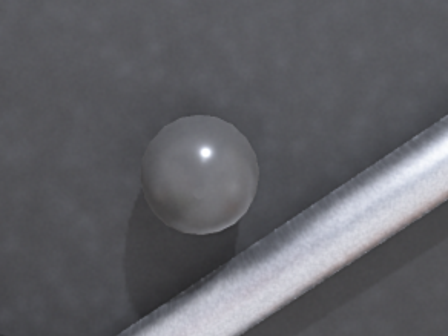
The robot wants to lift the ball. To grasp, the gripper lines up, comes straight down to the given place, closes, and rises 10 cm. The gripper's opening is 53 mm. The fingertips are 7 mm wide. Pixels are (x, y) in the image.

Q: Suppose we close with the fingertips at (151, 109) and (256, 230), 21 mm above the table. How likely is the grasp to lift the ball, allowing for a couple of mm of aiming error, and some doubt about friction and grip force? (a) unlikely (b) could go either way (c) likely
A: c
